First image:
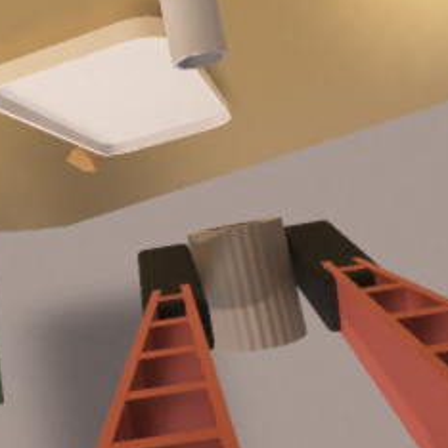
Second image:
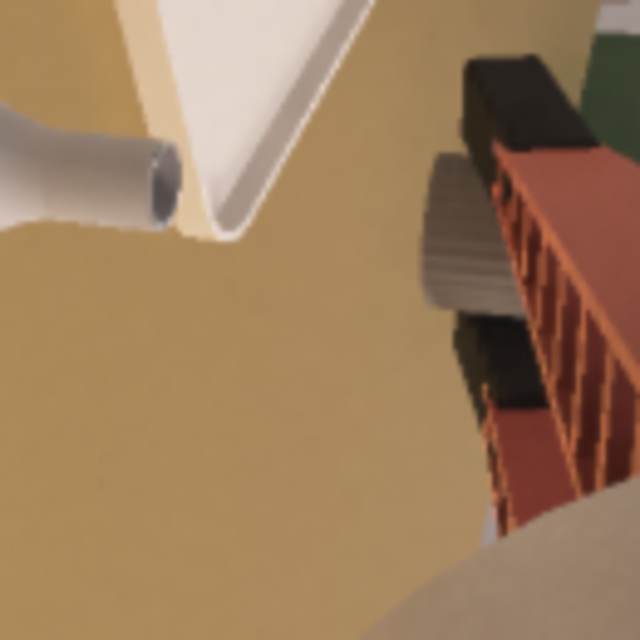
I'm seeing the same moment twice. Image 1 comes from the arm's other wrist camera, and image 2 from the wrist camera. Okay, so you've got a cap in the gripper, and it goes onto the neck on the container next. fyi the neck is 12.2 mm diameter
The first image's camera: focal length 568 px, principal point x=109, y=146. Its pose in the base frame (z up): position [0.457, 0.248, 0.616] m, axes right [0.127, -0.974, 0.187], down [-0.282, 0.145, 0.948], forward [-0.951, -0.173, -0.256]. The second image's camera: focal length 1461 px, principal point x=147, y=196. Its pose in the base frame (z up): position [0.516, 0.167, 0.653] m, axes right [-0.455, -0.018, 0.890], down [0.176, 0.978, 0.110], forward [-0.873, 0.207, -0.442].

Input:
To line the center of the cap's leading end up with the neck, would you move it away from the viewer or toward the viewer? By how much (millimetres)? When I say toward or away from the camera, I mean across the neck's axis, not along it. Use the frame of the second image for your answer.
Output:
Away, 3 mm

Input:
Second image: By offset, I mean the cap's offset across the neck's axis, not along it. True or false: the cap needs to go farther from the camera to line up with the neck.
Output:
True
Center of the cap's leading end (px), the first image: x=233, y=225
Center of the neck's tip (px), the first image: x=200, y=60
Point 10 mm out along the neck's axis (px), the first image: x=209, y=105
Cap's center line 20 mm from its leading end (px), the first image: x=255, y=327
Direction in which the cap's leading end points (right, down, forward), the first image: [-0.18, -0.97, 0.14]
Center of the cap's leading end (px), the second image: x=434, y=230
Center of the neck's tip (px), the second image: x=166, y=186
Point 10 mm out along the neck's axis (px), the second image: x=239, y=194
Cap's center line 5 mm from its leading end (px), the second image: x=476, y=233
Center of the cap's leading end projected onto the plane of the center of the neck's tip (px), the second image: x=157, y=199
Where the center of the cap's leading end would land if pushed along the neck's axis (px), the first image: x=199, y=56

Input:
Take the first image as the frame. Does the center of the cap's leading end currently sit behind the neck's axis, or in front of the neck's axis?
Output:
In front
